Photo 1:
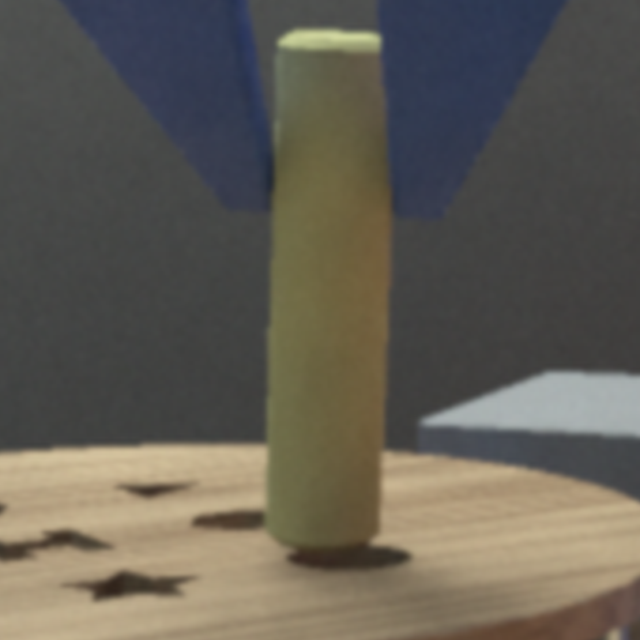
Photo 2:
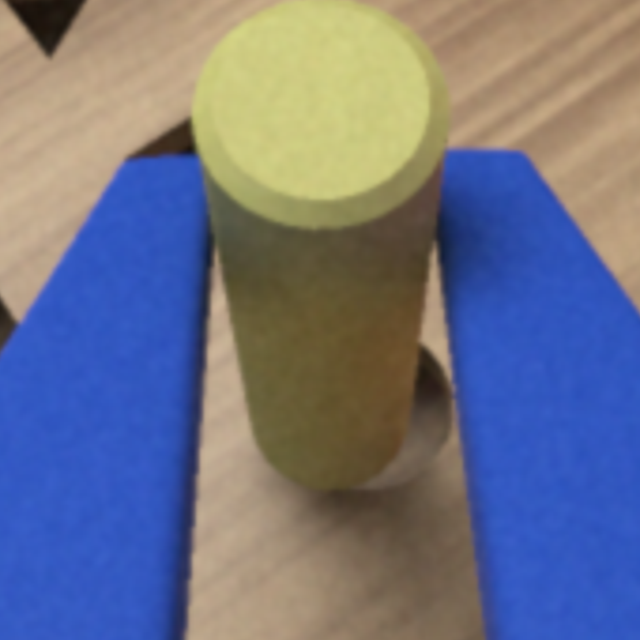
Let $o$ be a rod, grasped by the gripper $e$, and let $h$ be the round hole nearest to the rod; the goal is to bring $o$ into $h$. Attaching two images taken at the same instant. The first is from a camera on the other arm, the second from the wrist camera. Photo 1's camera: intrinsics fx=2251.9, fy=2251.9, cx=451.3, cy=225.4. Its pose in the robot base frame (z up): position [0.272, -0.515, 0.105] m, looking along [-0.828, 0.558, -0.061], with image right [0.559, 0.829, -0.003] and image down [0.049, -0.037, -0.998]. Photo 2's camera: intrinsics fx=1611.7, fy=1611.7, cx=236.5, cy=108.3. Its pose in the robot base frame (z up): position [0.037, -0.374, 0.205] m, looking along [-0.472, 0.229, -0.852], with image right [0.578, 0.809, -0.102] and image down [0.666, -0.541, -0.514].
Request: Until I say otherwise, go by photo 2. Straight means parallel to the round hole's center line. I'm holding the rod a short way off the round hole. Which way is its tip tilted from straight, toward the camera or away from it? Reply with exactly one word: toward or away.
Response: away

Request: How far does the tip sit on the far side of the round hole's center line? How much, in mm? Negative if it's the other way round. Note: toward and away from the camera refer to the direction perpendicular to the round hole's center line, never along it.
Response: -1.7

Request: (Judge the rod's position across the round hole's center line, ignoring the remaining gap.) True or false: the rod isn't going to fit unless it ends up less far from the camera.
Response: False

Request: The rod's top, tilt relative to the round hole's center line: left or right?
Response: Right

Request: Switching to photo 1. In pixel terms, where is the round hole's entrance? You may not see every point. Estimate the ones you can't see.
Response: (349, 556)

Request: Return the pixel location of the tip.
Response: (322, 538)

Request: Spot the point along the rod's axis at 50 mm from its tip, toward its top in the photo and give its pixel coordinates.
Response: (332, 209)

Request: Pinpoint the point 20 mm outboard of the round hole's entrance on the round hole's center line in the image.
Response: (349, 425)

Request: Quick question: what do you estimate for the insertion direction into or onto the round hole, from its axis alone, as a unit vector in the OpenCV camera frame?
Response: [0.00, 1.00, 0.06]

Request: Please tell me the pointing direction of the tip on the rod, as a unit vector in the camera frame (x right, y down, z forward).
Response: [-0.04, 0.99, 0.14]

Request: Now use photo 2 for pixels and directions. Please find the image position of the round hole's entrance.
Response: (366, 405)

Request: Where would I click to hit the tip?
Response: (329, 413)

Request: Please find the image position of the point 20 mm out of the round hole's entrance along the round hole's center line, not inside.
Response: (359, 333)

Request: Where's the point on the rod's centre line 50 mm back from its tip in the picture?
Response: (324, 242)

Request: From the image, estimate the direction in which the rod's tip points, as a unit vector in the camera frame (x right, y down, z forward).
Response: [0.06, 0.45, 0.89]

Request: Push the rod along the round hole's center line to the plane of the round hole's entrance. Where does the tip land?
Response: (330, 423)

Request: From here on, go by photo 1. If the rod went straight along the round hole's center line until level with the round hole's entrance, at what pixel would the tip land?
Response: (322, 559)

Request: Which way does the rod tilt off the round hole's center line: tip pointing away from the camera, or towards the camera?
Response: Away

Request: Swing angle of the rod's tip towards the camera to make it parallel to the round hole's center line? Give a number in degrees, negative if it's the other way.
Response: +5
